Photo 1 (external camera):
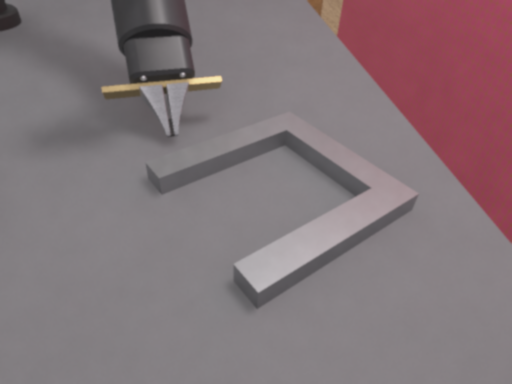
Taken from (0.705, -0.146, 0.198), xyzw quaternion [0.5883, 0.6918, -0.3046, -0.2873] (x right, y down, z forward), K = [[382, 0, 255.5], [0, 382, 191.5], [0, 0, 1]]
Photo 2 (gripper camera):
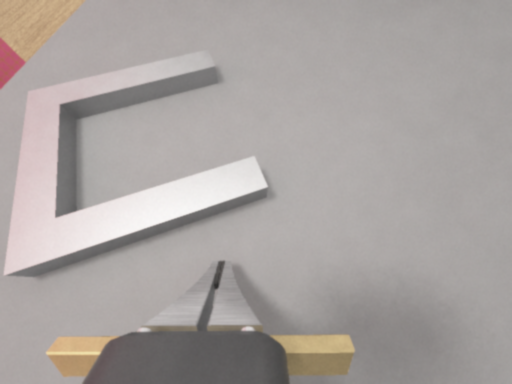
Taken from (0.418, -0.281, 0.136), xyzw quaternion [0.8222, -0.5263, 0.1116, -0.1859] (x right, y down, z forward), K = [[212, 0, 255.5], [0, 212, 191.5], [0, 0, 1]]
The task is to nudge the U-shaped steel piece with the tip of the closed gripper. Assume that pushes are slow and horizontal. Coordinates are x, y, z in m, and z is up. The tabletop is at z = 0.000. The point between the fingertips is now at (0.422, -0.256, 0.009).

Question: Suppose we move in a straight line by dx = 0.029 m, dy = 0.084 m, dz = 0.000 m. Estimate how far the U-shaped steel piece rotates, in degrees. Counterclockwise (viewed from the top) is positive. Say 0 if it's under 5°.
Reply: 0

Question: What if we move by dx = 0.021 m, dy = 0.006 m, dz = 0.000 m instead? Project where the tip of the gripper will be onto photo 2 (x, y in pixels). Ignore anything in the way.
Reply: (230, 226)

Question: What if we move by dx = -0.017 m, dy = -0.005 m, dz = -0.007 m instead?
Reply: (217, 297)
